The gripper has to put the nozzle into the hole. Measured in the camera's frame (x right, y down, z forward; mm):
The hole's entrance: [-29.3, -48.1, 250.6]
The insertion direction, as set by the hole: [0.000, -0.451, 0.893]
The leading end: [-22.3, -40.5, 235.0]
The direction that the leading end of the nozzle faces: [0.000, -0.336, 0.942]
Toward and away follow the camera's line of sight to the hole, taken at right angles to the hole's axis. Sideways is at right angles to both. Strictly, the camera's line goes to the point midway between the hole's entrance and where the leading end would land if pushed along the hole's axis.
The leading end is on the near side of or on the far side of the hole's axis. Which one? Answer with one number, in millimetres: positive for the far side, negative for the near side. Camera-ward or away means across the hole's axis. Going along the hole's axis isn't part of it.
-2.6
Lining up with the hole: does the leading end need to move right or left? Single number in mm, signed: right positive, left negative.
-6.5
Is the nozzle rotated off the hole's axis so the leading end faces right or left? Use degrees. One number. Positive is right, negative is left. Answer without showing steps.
2
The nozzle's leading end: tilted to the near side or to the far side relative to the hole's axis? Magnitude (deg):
Far side, 7 degrees
